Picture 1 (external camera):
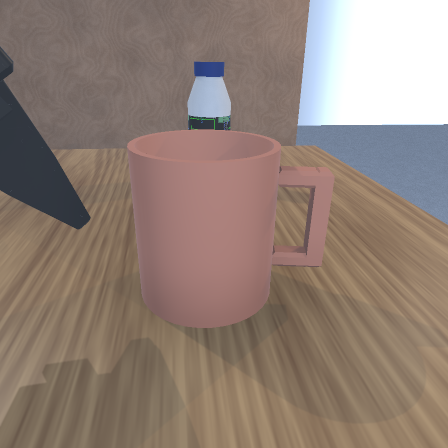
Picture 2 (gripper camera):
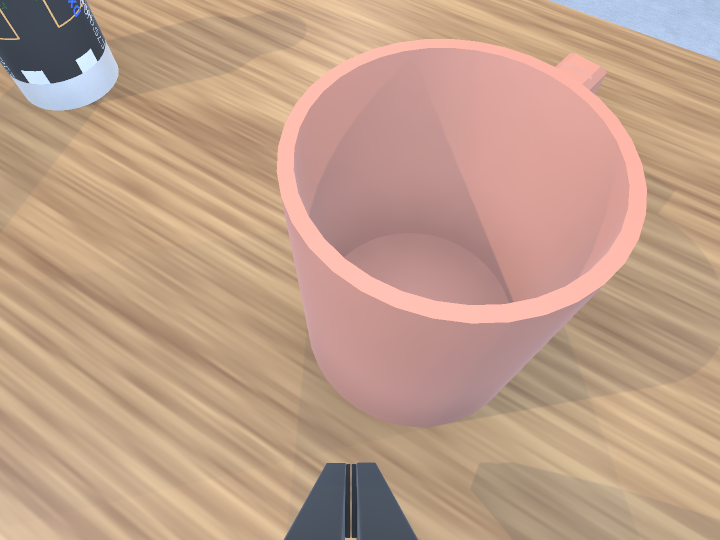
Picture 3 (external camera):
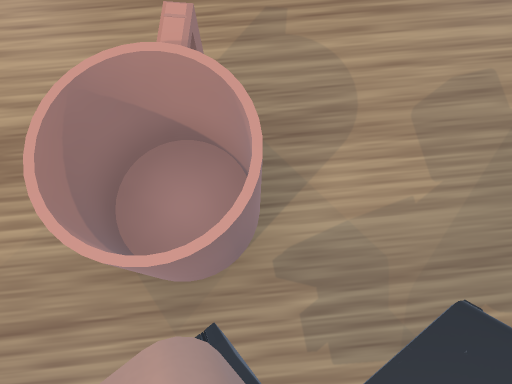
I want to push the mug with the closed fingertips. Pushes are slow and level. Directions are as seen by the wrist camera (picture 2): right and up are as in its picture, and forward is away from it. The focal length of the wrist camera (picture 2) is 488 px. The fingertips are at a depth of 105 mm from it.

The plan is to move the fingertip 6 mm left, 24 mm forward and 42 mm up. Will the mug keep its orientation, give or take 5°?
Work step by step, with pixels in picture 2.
The push goes from (351, 479) to (330, 279).
In picture 2, it goes mostly up.
The center of mass is at (439, 256). Projected to the push's height, it's at (448, 230).
The push's line passes left of the center of mass.
Pushing up, left of the center of mass, turns it clockwise.
Answer: No
